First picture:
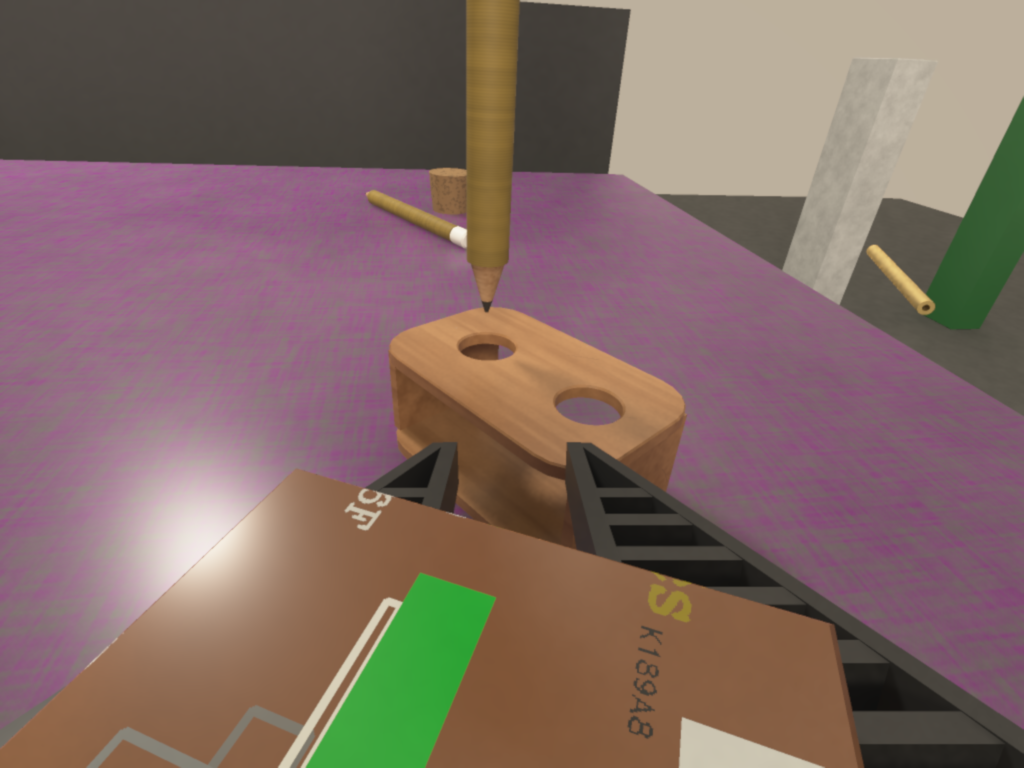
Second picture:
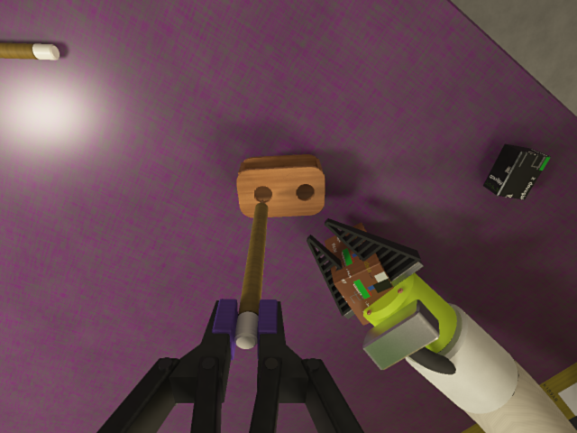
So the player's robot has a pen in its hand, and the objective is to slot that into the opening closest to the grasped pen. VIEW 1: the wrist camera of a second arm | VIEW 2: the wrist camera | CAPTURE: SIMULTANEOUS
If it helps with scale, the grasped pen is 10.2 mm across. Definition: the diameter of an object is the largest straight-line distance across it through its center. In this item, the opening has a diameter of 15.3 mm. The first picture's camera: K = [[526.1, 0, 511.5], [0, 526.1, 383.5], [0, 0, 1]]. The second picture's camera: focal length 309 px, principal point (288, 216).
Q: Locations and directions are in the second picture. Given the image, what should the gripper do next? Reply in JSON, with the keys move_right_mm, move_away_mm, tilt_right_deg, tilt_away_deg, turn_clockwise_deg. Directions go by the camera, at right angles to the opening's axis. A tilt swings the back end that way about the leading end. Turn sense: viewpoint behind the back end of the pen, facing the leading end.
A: {"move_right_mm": 0.0, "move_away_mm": -0.5, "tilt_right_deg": 0, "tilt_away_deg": 0, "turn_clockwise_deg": 0}
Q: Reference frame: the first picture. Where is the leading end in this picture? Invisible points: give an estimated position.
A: (486, 311)
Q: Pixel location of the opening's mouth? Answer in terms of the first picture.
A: (487, 345)
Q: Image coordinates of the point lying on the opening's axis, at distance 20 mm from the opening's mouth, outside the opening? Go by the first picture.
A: (489, 273)
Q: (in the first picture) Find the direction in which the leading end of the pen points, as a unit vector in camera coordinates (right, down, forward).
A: [-0.04, 0.85, 0.52]
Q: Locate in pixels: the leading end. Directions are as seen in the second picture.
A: (262, 200)
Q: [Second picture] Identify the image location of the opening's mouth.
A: (263, 194)
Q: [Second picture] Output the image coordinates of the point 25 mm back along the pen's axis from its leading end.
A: (260, 215)
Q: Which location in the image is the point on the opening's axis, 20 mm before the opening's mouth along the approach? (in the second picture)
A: (262, 205)
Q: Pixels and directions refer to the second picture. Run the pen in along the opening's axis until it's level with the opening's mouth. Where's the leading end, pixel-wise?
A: (263, 195)
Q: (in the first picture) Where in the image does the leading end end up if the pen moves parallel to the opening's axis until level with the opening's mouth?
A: (485, 346)
